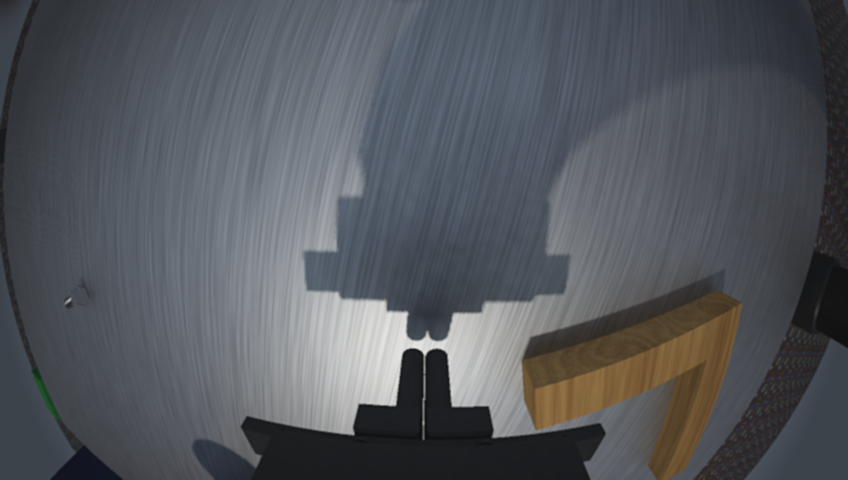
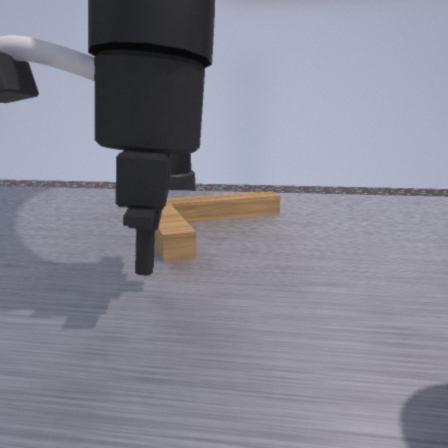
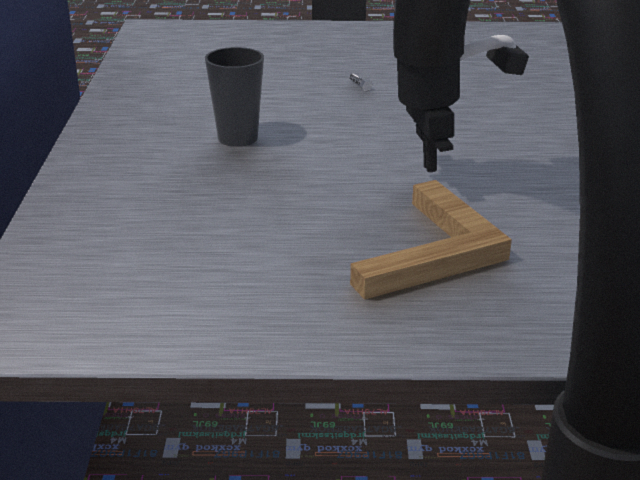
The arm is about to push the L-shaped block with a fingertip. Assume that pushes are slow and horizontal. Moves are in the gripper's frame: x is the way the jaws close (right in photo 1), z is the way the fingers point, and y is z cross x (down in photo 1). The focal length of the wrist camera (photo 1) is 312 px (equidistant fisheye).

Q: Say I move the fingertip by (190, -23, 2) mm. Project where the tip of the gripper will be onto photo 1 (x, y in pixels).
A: (734, 291)

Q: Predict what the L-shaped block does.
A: It slides along with almost no turn.

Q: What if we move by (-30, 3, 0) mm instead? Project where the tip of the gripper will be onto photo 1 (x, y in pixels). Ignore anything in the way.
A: (357, 360)

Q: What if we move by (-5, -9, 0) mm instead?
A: (412, 341)

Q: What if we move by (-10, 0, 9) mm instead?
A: (403, 344)
